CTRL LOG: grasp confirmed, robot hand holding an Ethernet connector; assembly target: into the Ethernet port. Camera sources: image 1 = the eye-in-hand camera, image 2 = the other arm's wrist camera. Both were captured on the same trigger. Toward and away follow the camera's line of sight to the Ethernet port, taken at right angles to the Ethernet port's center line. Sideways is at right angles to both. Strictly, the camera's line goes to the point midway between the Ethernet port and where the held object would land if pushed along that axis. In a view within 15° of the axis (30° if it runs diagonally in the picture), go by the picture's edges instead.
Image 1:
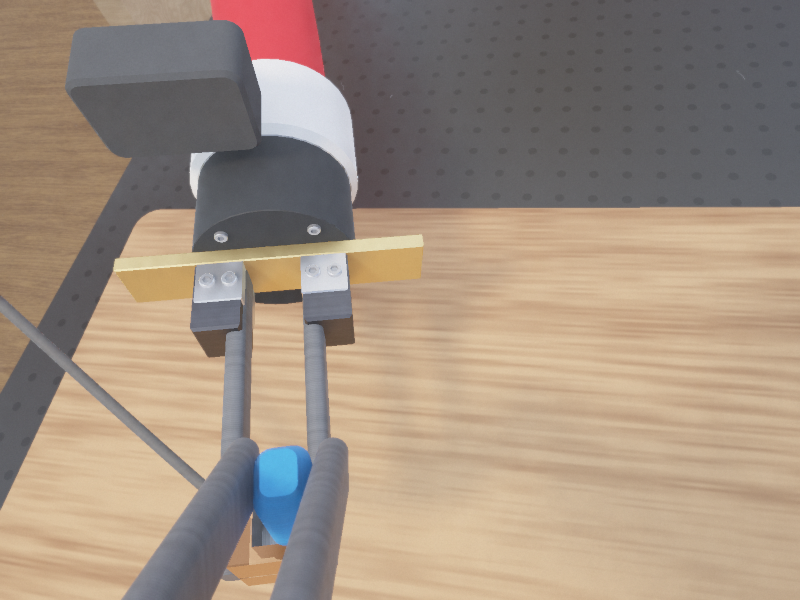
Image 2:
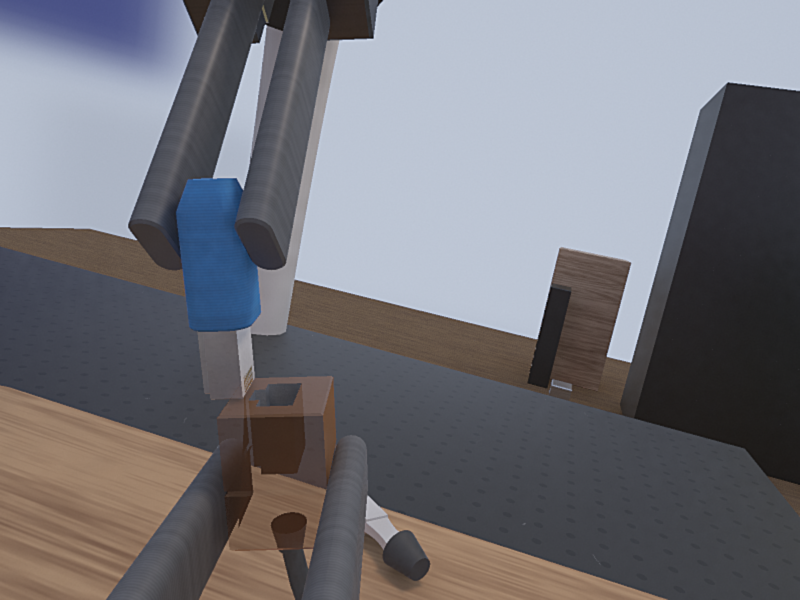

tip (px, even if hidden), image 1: [303, 527]
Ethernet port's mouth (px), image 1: [265, 521]
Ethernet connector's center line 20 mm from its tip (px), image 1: [293, 505]
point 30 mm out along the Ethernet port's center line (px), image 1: [242, 488]
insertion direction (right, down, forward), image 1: [-0.01, 0.58, 0.82]
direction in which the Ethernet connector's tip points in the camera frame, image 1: [-0.02, 0.58, 0.81]
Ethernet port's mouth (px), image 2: [279, 394]
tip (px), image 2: [233, 388]
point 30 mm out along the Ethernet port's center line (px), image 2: [269, 252]
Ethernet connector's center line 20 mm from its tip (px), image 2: [224, 298]
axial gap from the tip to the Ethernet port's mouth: 0.4 mm
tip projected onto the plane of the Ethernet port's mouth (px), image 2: [233, 390]
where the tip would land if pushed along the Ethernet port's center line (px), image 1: [303, 527]

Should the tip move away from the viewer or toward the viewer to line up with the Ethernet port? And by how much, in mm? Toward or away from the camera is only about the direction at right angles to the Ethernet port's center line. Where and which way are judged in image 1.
7.5 mm away

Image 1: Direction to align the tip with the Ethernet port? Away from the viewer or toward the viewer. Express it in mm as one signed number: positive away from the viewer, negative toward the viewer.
7.5

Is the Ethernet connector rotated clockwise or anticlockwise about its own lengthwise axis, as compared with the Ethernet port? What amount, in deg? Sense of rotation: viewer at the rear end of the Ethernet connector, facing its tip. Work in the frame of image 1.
1 deg anticlockwise

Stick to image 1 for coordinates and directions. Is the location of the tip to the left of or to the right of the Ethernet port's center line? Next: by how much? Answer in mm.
7.7 mm right
